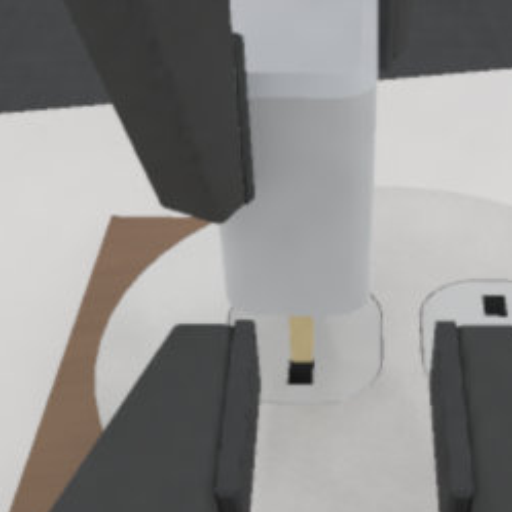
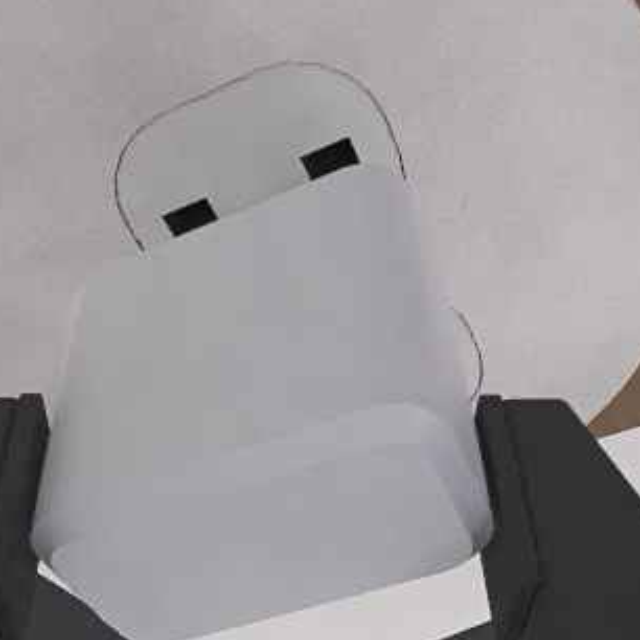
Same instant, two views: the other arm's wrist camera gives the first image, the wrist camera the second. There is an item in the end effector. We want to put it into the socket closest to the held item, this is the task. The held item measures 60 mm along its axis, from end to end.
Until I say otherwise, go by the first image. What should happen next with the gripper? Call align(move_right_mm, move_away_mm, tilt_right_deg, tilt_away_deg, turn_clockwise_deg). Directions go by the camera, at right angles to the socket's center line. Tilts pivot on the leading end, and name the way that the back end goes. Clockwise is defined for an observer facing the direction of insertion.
align(-0.4, -0.1, 0, 0, 0)
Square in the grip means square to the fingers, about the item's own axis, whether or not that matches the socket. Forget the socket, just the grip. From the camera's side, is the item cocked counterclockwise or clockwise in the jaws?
counterclockwise
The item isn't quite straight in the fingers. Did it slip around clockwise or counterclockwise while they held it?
It slipped around counterclockwise, 25.4 degrees.
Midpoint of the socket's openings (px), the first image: (303, 335)
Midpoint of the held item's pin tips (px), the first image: (305, 315)
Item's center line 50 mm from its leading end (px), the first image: (297, 77)
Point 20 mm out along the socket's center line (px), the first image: (301, 255)
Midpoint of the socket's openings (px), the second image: (259, 192)
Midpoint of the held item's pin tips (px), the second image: (261, 215)
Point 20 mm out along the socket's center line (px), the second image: (259, 277)
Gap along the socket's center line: 5 mm
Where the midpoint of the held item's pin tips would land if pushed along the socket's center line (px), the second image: (261, 194)
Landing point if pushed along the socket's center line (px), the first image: (306, 335)
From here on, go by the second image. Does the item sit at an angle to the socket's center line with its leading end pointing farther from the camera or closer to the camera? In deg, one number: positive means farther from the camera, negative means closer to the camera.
0.0
